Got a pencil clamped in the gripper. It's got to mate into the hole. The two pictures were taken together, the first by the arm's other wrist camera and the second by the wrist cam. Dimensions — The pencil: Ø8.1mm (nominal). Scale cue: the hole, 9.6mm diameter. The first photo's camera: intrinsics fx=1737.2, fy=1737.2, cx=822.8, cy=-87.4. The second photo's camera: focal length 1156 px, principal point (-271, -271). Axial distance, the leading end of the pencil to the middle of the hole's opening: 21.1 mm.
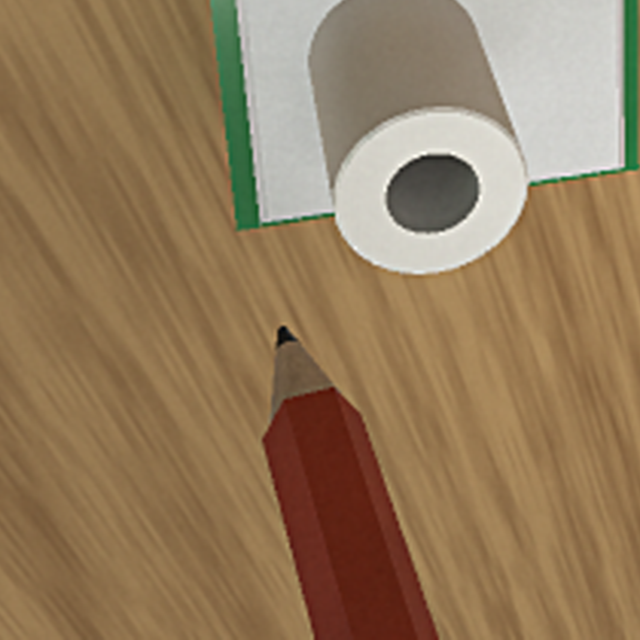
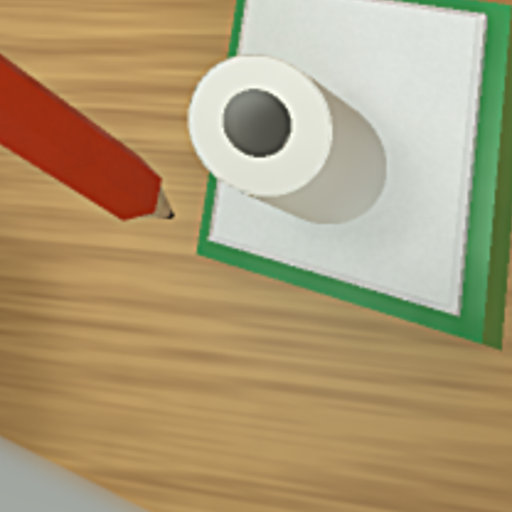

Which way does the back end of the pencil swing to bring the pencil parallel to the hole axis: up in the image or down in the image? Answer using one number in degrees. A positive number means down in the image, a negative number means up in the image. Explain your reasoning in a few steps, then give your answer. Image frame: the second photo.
Leading end at (171, 215)
30 mm back along its center line: (77, 151)
If it were straight, that would be at (71, 178)
The difference has a component of 27.3 px up in the image
At about 9.08 px/mm, that's 27.3 / 9.08 = 3.0 mm
Its back end leans asin(3.0 / 30) = 6° that way, so its leading end points down in the image
Answer: +6
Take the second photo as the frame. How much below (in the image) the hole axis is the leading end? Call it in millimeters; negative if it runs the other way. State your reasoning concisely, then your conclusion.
Leading end at (171, 215), hole at (256, 122)
Gap along the axis ≈ 21.1 mm
Pushed straight in, it lands at (226, 235)
Its miss has a component of 115.1 px down in the image
Scale that way ≈ 7.11 px/mm
Offset = 115.1 / 7.11 = 16.2 mm
Answer: +16.2
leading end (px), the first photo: (282, 329)
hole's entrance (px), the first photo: (433, 193)
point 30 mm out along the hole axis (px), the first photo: (482, 372)
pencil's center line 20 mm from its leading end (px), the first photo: (326, 473)
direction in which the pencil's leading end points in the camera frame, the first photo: [-0.43, -0.38, 0.82]
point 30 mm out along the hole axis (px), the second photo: (179, 78)
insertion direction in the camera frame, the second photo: [0.63, 0.41, 0.66]
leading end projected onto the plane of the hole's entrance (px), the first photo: (267, 204)
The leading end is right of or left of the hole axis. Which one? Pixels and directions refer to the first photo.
left
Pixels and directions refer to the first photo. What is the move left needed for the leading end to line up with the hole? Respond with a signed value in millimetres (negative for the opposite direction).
-15.9
